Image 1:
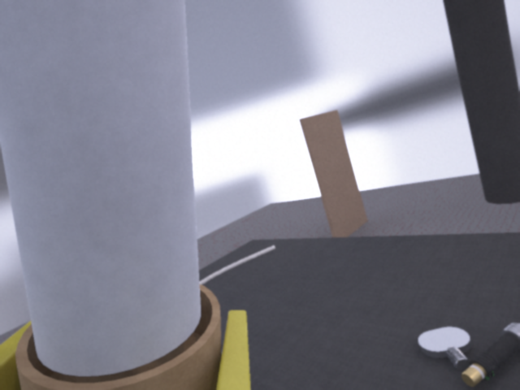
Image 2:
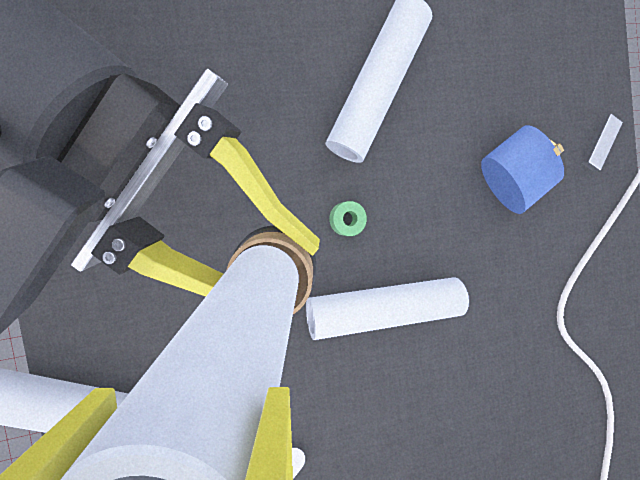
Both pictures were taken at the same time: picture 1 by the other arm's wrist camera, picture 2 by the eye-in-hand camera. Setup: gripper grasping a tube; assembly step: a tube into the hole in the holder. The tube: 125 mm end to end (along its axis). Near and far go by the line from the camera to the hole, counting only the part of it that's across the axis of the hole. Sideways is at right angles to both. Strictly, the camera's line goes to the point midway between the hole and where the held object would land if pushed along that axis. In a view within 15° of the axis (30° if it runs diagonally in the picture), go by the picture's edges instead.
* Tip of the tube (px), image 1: [125, 320]
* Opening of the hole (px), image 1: [128, 317]
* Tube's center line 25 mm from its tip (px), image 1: [113, 206]
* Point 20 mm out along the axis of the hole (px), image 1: [120, 231]
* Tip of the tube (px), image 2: [264, 278]
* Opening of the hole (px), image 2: [268, 280]
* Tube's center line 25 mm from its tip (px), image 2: [255, 298]
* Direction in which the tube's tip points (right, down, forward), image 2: [0.01, -0.22, 0.98]
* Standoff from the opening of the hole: 0.8 mm
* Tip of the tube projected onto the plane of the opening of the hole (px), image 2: [264, 278]
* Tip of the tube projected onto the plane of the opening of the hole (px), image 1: [126, 323]

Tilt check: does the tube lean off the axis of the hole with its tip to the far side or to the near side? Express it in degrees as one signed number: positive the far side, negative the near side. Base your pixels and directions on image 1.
-1

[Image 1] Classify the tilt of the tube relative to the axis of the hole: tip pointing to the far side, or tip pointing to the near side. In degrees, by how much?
1° to the near side

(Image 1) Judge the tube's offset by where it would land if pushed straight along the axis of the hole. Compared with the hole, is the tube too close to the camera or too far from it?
Too close

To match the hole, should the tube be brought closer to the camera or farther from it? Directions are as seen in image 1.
Farther

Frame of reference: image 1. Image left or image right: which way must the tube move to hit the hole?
Image right

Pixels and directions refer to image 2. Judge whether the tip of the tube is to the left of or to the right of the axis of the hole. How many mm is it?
2.2 mm left

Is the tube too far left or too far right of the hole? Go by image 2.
left
